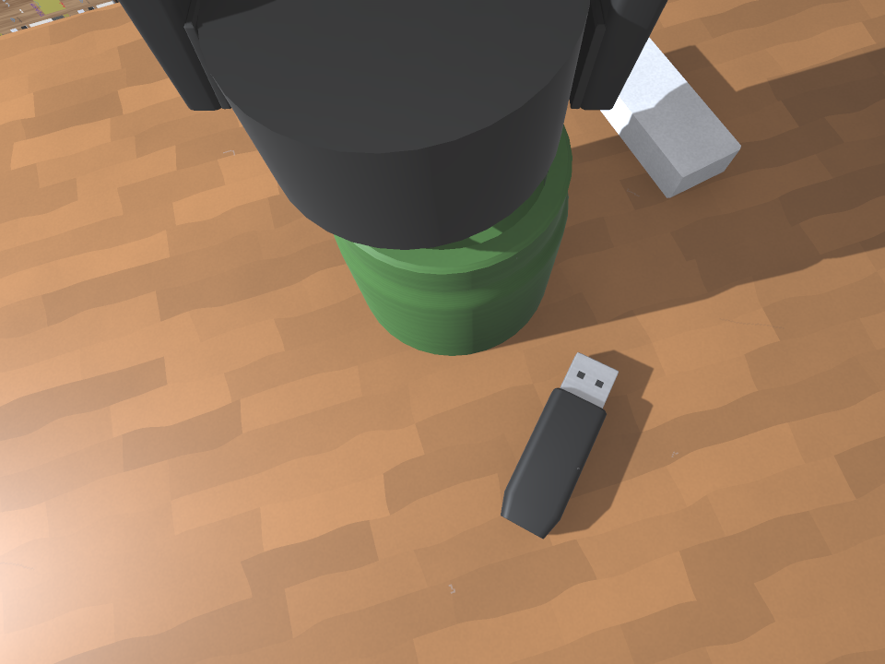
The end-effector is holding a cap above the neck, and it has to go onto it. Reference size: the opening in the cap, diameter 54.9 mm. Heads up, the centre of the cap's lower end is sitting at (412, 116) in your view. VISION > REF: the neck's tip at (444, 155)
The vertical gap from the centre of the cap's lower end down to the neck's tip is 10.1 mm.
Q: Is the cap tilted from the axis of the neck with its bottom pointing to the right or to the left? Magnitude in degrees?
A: 0°
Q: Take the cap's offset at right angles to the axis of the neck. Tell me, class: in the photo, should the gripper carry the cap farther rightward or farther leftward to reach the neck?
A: It should carry it farther rightward.
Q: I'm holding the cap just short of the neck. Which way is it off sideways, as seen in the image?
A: Left.
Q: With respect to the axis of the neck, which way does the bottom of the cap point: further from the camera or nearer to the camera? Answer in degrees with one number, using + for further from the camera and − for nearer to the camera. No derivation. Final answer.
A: 0
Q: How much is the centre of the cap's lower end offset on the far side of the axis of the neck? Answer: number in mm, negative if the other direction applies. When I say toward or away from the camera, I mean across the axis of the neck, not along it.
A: 2.4
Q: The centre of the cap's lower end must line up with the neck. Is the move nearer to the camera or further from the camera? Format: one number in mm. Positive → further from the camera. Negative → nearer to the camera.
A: -2.4
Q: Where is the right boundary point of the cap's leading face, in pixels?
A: (559, 96)
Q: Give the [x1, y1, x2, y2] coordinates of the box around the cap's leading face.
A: [267, 4, 562, 250]
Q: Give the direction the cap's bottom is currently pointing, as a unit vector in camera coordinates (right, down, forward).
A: [0.07, 0.32, 0.94]
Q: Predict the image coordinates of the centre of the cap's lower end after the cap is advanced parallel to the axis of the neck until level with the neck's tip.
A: (417, 149)
